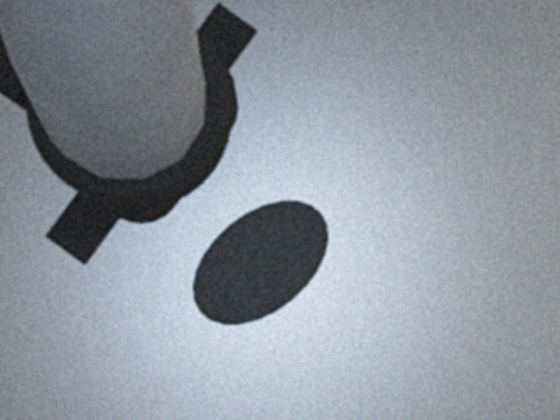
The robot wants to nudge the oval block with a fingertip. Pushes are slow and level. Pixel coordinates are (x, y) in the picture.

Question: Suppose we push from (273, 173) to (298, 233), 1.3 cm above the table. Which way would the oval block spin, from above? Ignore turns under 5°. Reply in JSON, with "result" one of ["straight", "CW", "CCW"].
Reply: {"result": "CW"}

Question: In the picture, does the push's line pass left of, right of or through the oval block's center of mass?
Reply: Right of it

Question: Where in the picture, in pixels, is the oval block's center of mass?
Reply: (260, 262)

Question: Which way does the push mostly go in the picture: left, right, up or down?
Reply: down
